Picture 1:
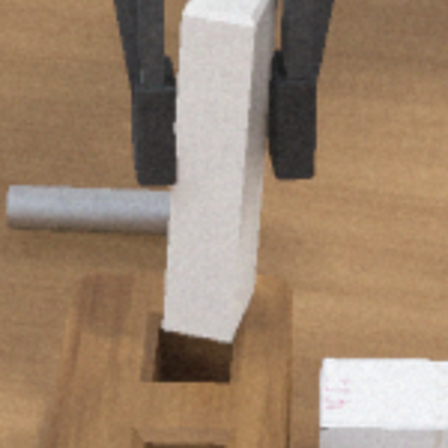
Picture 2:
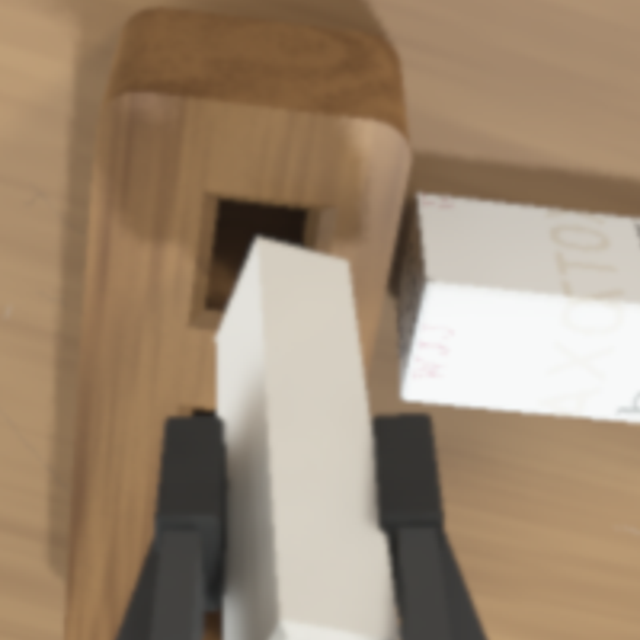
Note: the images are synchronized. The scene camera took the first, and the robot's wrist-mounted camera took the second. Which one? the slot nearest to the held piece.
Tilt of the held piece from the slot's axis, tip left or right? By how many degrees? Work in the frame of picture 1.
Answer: Left, 4 deg
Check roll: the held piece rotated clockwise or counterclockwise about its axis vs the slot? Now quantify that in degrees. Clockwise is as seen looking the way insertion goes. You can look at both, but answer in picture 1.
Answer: Clockwise, 12 deg
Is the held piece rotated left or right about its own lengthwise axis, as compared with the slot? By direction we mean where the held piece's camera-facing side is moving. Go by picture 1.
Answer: Left
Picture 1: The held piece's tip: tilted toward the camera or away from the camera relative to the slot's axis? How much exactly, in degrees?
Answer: Away, 2 deg
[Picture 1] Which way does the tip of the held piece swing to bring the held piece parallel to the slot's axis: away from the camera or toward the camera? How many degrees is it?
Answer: Toward, 2 deg
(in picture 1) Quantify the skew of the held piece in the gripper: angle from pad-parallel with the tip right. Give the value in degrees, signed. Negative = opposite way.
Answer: -3
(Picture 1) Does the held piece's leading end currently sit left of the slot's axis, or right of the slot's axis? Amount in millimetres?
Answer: Right, 2.4 mm
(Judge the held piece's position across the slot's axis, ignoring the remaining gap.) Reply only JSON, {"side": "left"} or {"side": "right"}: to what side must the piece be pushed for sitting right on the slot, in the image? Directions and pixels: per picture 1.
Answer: {"side": "left"}
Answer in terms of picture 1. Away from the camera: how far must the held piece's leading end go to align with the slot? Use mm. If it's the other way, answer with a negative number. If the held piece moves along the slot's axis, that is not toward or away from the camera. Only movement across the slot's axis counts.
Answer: -0.5
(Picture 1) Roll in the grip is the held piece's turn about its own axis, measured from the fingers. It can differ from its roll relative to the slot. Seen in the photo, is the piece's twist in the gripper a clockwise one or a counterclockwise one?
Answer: It's a clockwise twist.
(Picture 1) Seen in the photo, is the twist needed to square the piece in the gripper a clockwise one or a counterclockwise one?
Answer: It's a counterclockwise twist.
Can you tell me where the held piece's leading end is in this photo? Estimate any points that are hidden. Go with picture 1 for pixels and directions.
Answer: (208, 314)
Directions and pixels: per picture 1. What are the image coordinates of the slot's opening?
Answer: (193, 347)
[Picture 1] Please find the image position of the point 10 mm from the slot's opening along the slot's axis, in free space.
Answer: (192, 294)
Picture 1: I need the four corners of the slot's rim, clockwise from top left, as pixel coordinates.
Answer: (158, 318), (234, 319), (230, 377), (151, 375)
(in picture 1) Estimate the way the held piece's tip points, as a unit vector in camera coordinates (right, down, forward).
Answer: [-0.01, 0.81, 0.59]
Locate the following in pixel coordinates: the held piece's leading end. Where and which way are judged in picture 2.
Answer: (280, 294)
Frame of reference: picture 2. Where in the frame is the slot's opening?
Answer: (261, 269)
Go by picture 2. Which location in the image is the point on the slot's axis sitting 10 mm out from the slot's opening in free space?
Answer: (258, 318)
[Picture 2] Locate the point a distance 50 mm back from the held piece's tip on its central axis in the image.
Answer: (306, 625)
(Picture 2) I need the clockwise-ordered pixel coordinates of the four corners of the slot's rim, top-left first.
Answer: (217, 205), (321, 217), (302, 329), (203, 317)
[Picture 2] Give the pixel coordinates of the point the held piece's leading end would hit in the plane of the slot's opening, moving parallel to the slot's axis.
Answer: (281, 266)
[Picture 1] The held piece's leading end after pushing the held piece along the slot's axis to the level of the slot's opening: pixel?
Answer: (208, 345)
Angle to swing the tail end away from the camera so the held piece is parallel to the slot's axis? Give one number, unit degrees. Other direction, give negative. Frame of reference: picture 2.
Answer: -2
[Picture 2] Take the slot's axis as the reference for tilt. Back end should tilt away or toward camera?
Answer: toward
